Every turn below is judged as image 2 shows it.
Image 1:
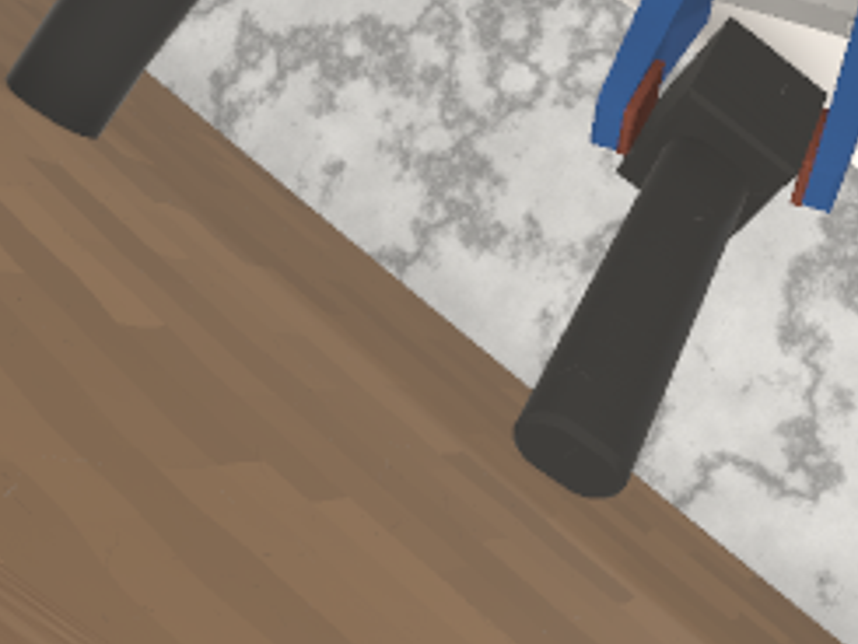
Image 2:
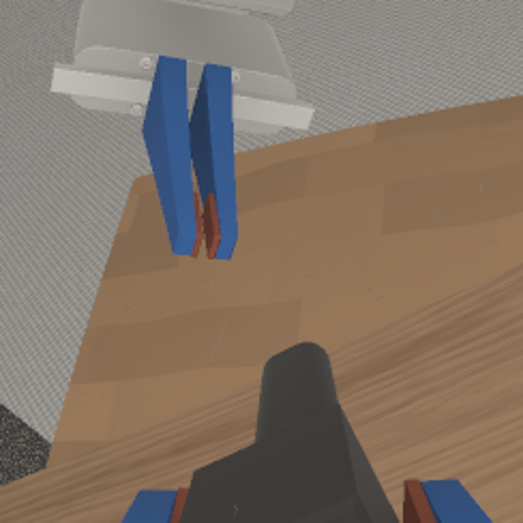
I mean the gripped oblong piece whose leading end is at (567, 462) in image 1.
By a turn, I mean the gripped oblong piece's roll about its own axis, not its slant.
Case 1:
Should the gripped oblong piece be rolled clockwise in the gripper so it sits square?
Yes
